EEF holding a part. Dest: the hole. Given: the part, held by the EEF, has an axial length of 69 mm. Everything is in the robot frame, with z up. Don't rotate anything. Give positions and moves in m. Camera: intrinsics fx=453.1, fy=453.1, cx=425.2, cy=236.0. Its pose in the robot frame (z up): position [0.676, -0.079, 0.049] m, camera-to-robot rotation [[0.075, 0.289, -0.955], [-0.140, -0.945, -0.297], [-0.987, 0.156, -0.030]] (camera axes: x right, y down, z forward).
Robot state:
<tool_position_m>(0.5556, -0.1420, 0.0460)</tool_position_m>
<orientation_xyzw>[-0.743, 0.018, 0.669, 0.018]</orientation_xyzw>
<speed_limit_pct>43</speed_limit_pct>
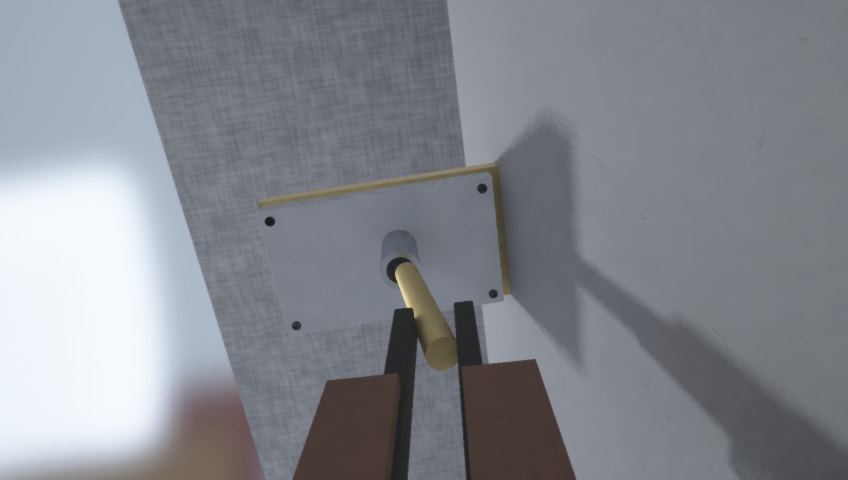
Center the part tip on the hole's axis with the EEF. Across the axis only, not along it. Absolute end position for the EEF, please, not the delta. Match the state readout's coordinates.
(0.5556, -0.1453, 0.0487)
